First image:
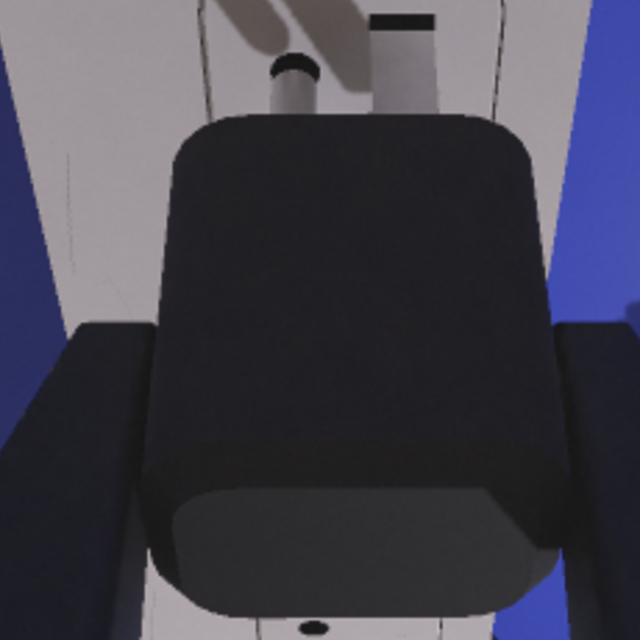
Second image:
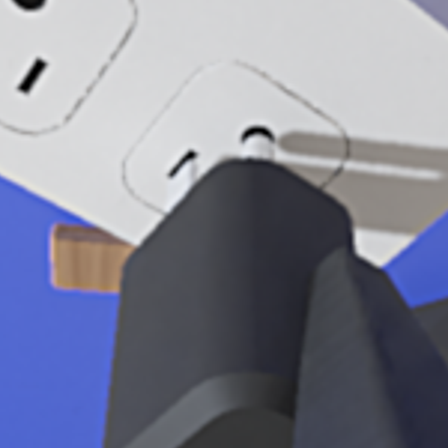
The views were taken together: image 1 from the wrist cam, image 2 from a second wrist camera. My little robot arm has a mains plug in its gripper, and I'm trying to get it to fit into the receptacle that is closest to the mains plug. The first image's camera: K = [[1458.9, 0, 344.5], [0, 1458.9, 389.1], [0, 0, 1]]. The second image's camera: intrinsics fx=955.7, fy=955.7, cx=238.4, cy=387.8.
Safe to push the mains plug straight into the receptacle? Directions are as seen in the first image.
Yes. It's lined up and straight, so push it straight in.
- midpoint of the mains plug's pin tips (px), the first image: x=350, y=84
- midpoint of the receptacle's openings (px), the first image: x=351, y=72
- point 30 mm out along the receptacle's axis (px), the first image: x=352, y=282
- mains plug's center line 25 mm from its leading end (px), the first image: x=352, y=258
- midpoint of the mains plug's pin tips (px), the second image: x=235, y=171
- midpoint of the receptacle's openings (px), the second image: x=234, y=163
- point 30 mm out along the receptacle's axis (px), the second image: x=233, y=301
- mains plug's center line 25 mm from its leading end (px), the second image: x=234, y=286
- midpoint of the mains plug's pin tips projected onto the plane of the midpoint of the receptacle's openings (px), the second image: x=235, y=163
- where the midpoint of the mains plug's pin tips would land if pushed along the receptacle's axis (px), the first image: x=350, y=72
